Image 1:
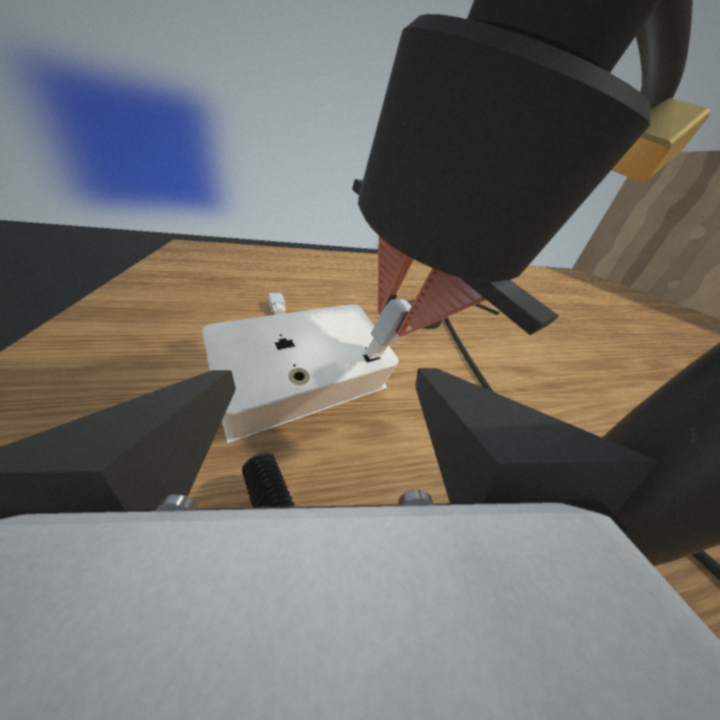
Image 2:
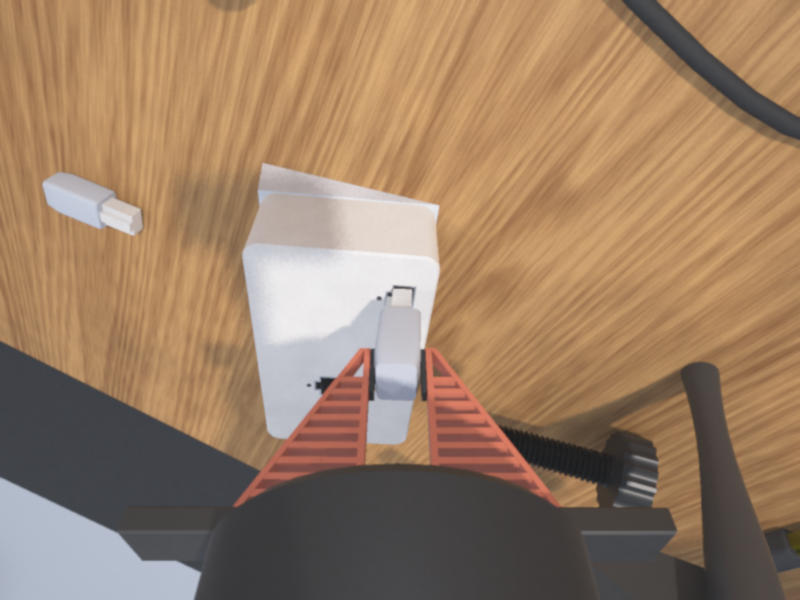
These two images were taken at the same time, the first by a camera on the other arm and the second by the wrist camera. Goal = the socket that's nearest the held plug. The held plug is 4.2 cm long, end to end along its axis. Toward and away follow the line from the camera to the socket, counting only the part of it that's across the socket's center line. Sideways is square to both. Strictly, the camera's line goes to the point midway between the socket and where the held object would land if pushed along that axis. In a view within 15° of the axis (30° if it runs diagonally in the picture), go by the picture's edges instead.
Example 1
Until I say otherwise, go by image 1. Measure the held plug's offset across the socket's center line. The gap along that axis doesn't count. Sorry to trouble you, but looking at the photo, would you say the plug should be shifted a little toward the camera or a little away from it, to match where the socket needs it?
toward
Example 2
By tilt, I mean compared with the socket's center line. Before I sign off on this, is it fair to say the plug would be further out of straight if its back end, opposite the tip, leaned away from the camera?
Yes
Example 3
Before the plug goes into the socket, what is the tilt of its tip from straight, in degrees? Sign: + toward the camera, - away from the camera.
+10°
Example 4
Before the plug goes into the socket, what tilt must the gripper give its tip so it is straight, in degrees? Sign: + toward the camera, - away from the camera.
-10°
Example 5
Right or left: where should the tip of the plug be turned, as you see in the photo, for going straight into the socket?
right
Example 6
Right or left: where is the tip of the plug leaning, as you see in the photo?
left
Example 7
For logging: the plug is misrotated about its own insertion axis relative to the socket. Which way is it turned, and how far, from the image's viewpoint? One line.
counterclockwise 5 degrees
